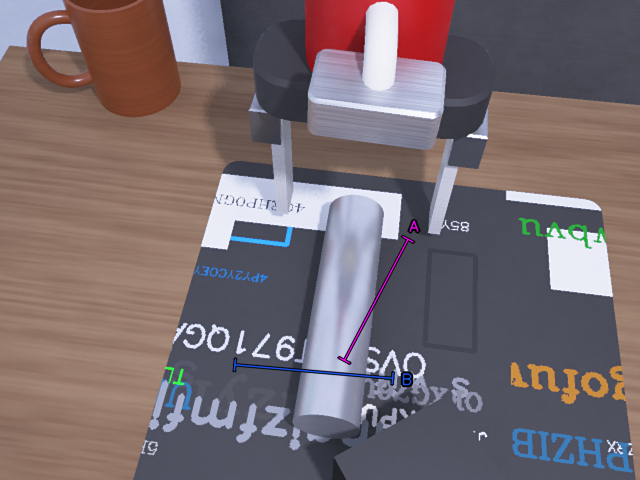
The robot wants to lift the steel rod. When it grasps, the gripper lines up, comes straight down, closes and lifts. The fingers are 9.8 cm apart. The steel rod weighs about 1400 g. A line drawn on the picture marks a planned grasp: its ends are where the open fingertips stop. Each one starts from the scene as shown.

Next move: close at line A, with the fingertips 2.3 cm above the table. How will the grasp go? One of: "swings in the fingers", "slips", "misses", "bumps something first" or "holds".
bumps something first

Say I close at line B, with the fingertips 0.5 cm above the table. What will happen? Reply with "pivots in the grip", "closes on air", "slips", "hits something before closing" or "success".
pivots in the grip
